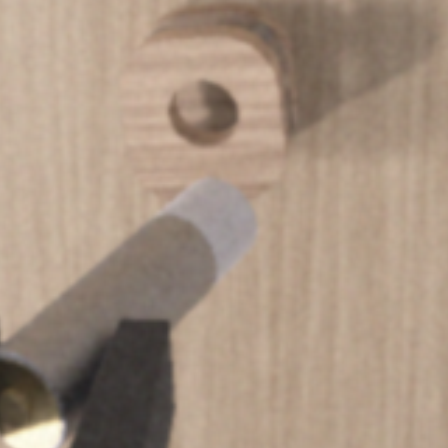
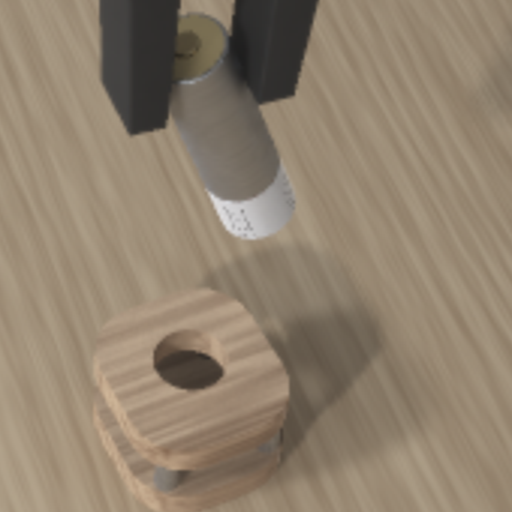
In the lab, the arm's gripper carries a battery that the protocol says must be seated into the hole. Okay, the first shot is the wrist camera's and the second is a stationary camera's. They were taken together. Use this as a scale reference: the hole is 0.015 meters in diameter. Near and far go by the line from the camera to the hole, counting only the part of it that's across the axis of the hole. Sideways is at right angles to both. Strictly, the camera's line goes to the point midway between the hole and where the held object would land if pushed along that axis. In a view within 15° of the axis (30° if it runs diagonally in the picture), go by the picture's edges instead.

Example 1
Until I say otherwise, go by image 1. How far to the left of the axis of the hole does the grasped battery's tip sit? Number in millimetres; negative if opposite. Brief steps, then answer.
Leading end at [220, 217], hole at [203, 114]
Gap along the axis ≈ 41.7 mm
Pushed straight in, it lands at [257, 113]
Its miss has a component of 49.3 px to the right
Scale that way ≈ 4.87 px/mm
Offset = 49.3 / 4.87 = 10.1 mm
=> -10.1
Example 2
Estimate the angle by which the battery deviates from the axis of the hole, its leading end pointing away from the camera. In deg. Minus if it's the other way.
-8
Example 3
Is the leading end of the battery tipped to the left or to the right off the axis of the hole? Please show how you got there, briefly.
Leading end at [220, 217]
50 mm back along its center line: [18, 406]
If it were straight, that would be at [143, 431]
The difference has a component of 126.6 px to the left
At about 8.23 px/mm, that's 126.6 / 8.23 = 15.4 mm
Its back end leans asin(15.4 / 50) = 18° that way, so its leading end points to the right
=> right
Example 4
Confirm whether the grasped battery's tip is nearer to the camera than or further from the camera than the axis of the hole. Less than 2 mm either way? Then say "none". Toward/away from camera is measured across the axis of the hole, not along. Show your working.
Image 1: leading end at [220, 217], hole at [203, 114]
Image 2: leading end at [258, 206], hole at [190, 359]
Let g be the gap along the axis, d the offset away from image 1's camera, and s the offset to the right in image 1
s ≈ 10.1 mm
In image 1 it looks 13.9 mm out along the axis: 0.45 g + 0.89 d - 0.05 s = 13.9
In image 2 it looks 29.1 mm out along the axis: 0.6 g - 0.8 d + 0.04 s = 29.1
Solving: g = 41.5 mm, d = -4.8 mm
=> nearer
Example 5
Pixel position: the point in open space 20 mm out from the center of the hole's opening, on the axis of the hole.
[182, 158]
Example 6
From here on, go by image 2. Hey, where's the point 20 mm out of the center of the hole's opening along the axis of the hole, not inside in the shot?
[196, 297]
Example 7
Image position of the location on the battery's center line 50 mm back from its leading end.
[186, 47]
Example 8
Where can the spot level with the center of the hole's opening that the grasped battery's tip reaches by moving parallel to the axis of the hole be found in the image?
[242, 342]
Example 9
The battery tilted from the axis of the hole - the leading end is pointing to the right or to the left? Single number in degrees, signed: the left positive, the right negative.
-17
